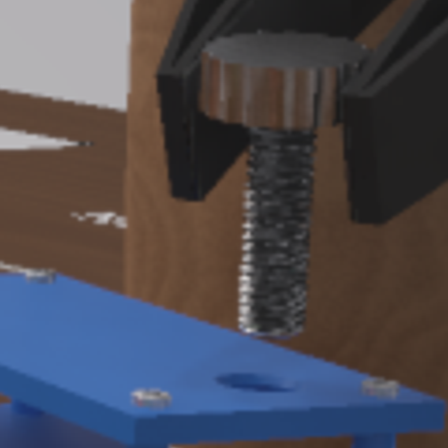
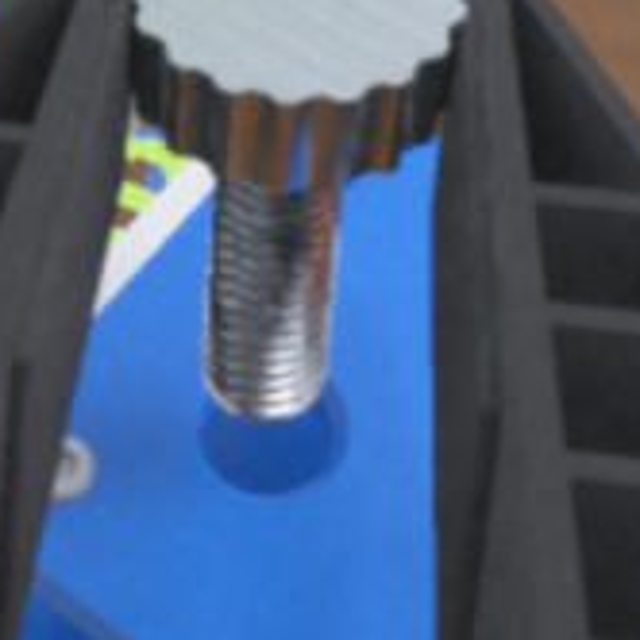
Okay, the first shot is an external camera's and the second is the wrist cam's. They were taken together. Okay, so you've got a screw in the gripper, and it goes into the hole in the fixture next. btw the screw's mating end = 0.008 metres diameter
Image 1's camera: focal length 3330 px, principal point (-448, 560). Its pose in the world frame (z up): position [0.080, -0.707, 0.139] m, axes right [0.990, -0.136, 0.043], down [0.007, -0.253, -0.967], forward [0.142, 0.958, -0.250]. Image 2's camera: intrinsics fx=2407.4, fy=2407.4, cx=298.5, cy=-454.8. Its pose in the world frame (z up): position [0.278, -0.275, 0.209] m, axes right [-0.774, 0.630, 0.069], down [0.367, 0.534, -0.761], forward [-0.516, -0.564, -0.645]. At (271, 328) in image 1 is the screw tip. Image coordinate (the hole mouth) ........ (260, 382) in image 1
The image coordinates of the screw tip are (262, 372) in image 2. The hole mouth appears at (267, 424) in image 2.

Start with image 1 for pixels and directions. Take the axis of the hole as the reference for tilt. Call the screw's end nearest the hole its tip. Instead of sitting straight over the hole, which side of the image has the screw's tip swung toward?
Right
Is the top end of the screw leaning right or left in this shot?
Left.
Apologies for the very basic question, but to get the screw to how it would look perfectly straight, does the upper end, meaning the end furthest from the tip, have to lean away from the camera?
Yes
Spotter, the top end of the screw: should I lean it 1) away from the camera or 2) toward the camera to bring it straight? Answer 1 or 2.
1
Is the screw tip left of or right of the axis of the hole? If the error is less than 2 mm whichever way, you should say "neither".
neither
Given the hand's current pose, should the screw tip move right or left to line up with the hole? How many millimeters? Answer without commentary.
0.7 mm left
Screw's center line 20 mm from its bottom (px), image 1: (280, 164)
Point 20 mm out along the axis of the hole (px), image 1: (276, 215)
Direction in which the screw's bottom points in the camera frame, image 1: [0.03, 0.93, 0.37]
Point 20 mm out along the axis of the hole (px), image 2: (287, 248)
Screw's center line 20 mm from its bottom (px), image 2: (282, 148)
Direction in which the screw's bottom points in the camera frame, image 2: [-0.06, 0.84, 0.53]
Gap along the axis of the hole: 6.6 mm
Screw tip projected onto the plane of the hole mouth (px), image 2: (256, 427)
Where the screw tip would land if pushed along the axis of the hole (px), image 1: (266, 383)
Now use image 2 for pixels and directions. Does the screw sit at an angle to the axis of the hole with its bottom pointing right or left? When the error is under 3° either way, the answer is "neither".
neither
